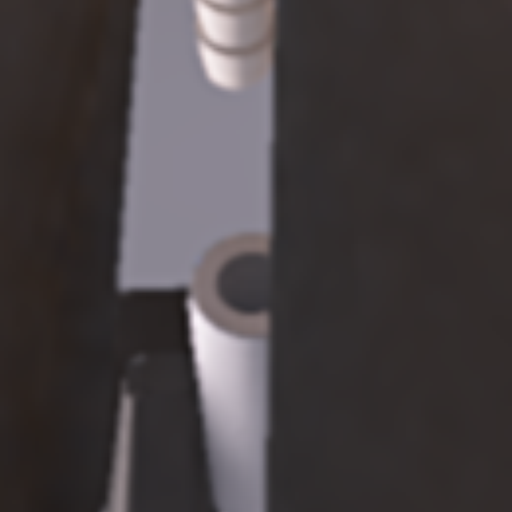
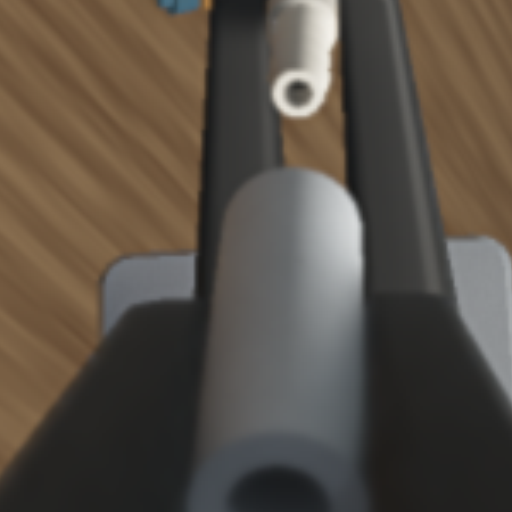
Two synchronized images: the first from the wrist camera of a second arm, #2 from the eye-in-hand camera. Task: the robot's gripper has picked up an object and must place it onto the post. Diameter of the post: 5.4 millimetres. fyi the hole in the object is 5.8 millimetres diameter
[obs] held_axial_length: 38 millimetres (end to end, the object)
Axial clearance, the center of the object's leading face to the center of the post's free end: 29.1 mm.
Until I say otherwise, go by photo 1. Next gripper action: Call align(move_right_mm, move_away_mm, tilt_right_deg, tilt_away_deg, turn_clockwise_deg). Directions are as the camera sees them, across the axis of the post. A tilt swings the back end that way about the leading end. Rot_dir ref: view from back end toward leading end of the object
align(0.0, 0.0, 0, 0, 0)

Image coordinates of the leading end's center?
(252, 283)

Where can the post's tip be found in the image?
(239, 63)

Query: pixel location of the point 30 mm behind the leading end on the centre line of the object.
(262, 450)

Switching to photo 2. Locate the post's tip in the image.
(298, 93)

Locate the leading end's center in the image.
(291, 229)

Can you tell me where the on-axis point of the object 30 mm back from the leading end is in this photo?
(281, 438)

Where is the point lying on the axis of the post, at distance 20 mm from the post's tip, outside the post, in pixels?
(293, 181)

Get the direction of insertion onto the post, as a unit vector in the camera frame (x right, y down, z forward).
[0.00, -0.46, 0.89]

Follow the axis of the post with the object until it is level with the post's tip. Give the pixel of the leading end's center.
(298, 94)

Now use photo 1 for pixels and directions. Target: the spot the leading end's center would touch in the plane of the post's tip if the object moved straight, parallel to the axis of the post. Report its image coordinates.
(238, 63)
